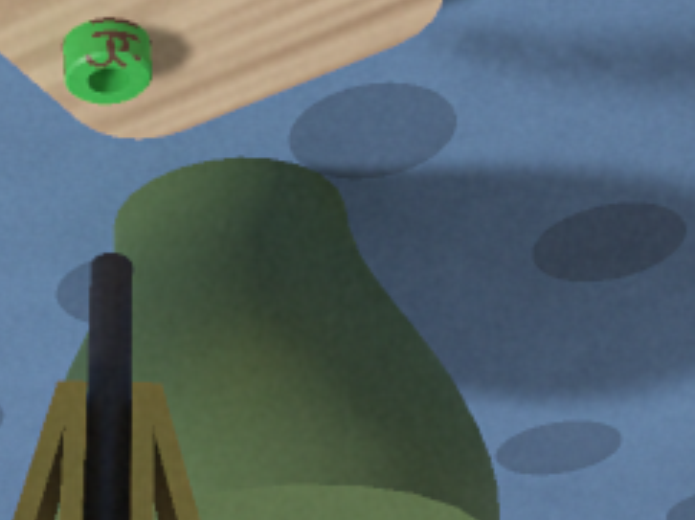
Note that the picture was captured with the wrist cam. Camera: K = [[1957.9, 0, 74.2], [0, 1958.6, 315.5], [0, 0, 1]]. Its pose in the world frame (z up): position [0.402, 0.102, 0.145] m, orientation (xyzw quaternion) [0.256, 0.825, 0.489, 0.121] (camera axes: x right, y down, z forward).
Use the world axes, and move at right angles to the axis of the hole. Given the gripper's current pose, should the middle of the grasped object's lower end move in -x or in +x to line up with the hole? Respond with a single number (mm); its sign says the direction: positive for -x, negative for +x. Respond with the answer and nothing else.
-0.3
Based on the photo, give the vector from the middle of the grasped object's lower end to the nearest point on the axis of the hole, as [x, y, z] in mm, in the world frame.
[0.3, 2.7, 0.0]
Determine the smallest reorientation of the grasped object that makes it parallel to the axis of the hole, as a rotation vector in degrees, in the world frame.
[-8, 0, 0]
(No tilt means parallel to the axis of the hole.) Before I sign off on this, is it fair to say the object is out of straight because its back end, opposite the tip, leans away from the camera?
No
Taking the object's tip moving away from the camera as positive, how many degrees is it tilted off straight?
7°
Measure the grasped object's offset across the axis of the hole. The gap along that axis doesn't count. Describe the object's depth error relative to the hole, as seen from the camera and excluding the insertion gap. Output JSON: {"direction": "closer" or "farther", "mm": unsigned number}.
{"direction": "closer", "mm": 2.5}
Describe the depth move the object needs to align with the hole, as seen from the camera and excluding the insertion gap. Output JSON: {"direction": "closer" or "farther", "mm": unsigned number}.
{"direction": "farther", "mm": 2.5}
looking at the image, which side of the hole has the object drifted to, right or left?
left
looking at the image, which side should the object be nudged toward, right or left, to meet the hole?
right
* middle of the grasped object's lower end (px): [111, 264]
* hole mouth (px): [108, 80]
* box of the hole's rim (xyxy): [87, 67, 129, 93]
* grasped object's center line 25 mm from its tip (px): [107, 471]
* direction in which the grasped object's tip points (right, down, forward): [0.03, -0.81, 0.59]
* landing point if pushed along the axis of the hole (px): [97, 67]
